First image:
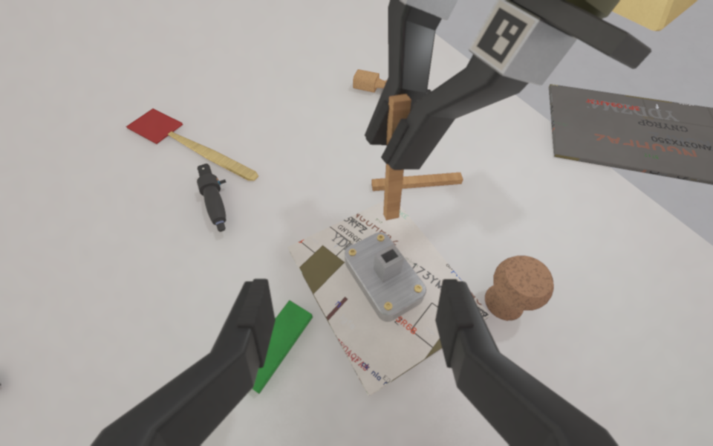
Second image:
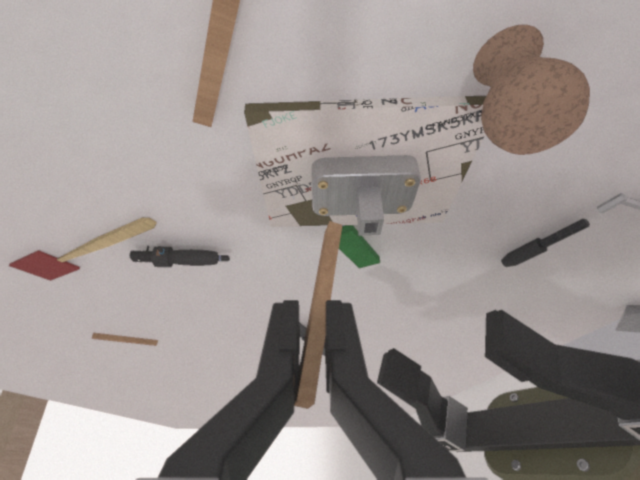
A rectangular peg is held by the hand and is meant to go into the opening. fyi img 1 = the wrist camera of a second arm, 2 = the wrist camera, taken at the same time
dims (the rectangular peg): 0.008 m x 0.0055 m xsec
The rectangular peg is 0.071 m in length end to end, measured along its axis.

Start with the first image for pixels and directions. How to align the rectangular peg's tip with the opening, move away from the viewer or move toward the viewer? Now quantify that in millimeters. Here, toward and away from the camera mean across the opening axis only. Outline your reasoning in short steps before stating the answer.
The first image: tip at (391, 216), opening at (389, 255)
The second image: tip at (333, 227), opening at (370, 227)
Let g be the gap along the axis, d the offset away from the first image's camera, and s the offset to the right in the first image
s ≈ -2.5 mm
In the first image it looks 22.4 mm out along the axis: 0.49 g + 0.87 d + 0.01 s = 22.4
In the second image it looks -1.9 mm out along the axis: 0.84 g - 0.42 d - 0.35 s = -1.9
Solving: g = 7.5 mm, d = 21.6 mm
So: Toward, 21.6 mm

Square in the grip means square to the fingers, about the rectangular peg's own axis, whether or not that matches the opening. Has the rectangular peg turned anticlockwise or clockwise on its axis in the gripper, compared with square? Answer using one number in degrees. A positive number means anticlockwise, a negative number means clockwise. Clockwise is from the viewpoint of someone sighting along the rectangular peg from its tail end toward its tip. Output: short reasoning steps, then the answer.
Across its tip, its midline runs from (384, 217) to (397, 215)
Square in the fingers, that would run from (385, 219) to (396, 214)
So it's rolled about 13° clockwise
So: -13

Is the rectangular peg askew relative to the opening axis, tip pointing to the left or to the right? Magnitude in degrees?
Right, 3°

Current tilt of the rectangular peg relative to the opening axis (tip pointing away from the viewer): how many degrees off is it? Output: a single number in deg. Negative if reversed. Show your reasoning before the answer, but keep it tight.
Tip at (391, 216)
50 mm back along its center line: (396, 140)
If it were straight, that would be at (399, 153)
The difference has a component of 14.1 px away from the viewer
At about 1.51 px/mm, that's 14.1 / 1.51 = 9.3 mm
Its tail end leans asin(9.3 / 50) = 11° that way, so its tip points toward the viewer
So: -11

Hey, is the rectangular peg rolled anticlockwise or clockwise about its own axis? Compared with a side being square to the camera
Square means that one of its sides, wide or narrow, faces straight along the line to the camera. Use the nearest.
Anticlockwise
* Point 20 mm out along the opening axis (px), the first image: (392, 237)
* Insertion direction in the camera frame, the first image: [0.00, 0.56, 0.83]
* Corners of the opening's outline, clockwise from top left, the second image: (365, 222), (378, 222), (376, 232), (363, 232)
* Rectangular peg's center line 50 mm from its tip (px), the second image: (314, 340)
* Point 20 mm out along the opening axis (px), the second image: (375, 266)
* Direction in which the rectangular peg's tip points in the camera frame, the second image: [0.16, -0.80, 0.58]
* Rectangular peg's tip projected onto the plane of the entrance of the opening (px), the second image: (332, 213)
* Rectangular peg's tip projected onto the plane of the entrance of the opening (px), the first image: (390, 223)

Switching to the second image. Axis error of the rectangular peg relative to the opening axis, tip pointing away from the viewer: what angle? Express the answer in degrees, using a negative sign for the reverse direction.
6

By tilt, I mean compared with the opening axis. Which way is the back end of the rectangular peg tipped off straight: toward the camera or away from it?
The back end is tipped toward the camera.

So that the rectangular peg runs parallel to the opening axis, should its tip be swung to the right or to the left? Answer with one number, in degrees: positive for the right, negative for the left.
-9
